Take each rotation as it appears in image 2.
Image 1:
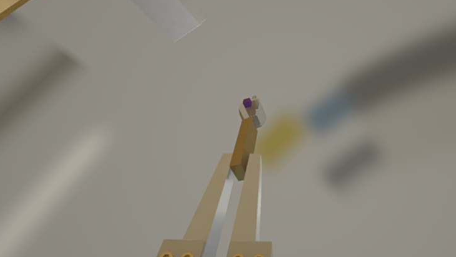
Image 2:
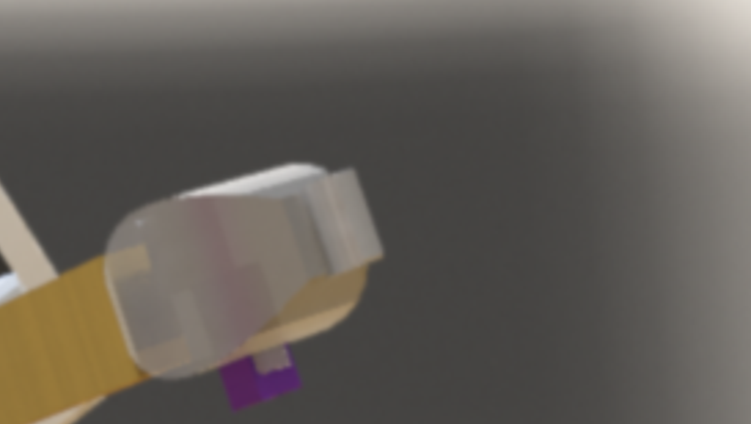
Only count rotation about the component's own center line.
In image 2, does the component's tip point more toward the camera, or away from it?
toward
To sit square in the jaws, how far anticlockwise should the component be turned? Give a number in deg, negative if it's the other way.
17.0
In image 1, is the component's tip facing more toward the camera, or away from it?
away
